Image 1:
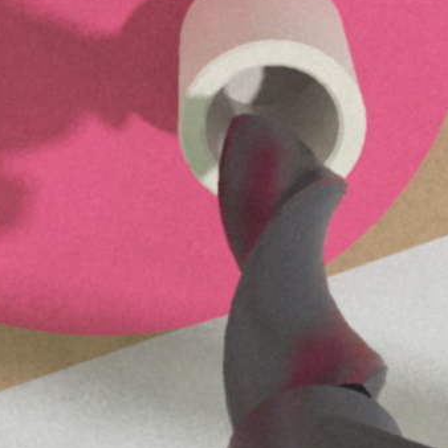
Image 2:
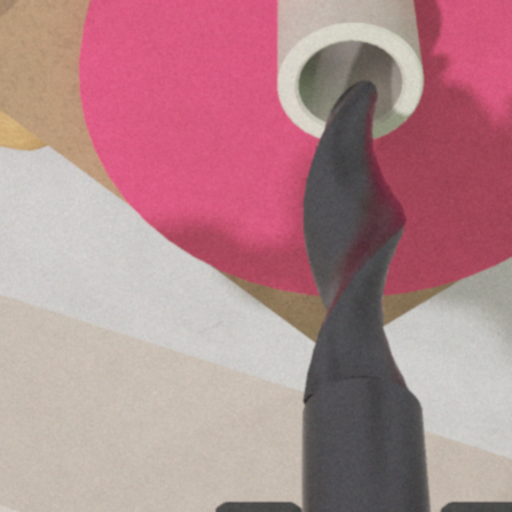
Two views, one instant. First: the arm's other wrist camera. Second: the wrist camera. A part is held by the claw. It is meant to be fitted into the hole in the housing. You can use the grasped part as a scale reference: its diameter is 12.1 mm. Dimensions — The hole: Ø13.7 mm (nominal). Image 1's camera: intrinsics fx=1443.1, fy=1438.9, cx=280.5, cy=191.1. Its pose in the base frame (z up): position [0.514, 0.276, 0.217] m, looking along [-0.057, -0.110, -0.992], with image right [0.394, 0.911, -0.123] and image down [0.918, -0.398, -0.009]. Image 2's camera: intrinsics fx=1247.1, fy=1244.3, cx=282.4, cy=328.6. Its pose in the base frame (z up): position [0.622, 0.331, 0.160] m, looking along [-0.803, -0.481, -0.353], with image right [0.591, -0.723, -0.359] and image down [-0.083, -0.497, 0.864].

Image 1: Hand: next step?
It's lined up and straight, so guide it straight in.
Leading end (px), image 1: [278, 155]
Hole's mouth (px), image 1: [272, 129]
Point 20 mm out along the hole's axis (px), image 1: [283, 222]
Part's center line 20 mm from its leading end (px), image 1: [290, 254]
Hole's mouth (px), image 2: [350, 87]
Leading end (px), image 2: [350, 117]
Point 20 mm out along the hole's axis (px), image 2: [356, 186]
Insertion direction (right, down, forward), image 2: [0.00, -0.73, 0.68]
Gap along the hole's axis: 6.6 mm
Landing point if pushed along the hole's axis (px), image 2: [348, 86]
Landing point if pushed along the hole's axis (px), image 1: [275, 127]
